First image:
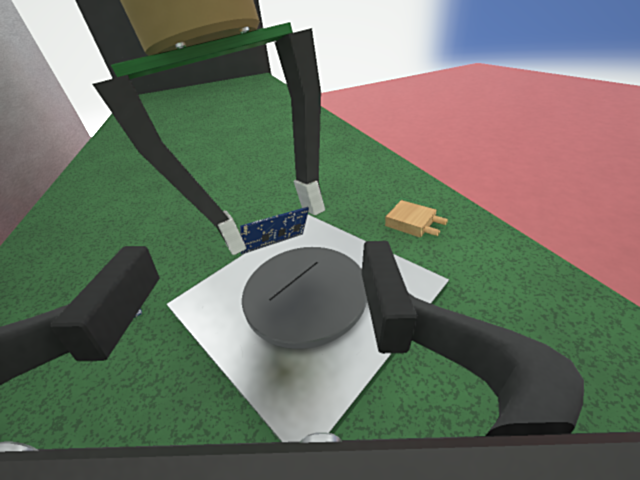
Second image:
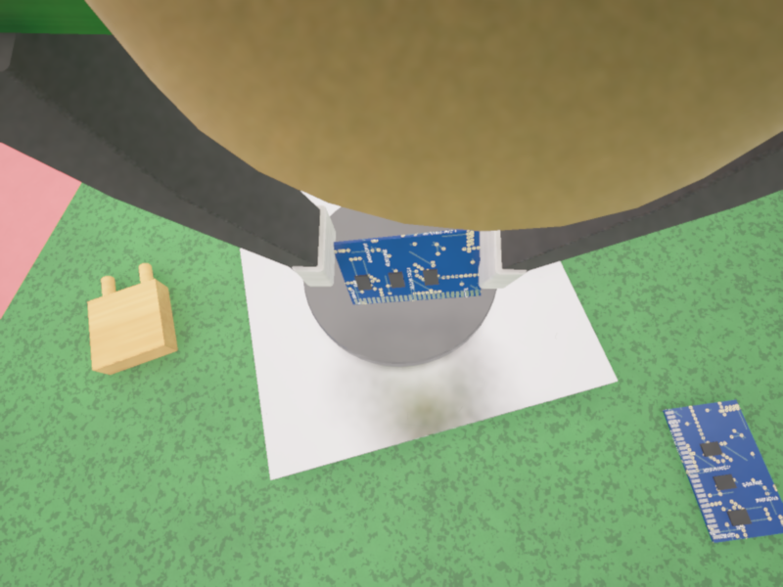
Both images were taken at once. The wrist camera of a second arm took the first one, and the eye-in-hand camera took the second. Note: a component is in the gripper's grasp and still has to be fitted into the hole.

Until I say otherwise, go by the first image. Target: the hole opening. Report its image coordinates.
(294, 279)
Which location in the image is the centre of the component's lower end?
(273, 243)
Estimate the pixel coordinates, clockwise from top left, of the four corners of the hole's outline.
(268, 299), (316, 261), (318, 262), (270, 300)
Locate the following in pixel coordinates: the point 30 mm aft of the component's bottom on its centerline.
(276, 220)
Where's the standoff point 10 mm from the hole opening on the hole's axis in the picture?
(293, 271)
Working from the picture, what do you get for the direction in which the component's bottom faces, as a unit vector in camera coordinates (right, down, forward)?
[-0.20, 0.59, 0.78]
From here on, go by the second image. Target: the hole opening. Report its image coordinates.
(404, 286)
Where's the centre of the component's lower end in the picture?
(415, 299)
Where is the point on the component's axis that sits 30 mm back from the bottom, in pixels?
(405, 246)
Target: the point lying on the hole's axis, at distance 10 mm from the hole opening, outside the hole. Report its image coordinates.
(404, 278)
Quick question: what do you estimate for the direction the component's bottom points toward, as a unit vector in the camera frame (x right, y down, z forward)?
[0.17, 0.68, 0.71]
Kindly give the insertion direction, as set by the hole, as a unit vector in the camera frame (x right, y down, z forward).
[0.06, 0.37, 0.93]
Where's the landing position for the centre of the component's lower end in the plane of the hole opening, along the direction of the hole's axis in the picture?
(415, 321)
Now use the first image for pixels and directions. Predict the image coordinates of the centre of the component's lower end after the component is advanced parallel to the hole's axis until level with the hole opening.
(279, 269)
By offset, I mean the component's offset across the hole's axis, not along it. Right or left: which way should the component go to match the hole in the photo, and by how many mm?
Right, 11 mm
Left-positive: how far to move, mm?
-11 mm
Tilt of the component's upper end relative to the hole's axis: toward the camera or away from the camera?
toward
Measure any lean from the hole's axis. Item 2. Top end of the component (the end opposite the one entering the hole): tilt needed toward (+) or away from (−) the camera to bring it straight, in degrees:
-18°
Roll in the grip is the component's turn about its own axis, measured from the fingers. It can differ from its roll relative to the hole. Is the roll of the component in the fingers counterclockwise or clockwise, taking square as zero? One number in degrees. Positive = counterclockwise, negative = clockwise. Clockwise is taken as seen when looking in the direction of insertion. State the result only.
-3
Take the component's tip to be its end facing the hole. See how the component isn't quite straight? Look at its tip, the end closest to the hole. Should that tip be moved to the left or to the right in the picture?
Right
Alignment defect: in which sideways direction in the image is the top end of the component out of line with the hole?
Right
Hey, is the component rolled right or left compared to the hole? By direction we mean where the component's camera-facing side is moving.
left
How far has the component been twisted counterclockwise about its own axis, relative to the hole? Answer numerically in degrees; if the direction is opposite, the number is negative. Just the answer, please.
-16
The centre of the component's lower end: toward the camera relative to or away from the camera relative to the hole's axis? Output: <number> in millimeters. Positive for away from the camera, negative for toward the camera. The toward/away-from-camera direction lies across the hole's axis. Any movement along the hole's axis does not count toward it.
17
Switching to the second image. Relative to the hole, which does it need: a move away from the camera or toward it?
away
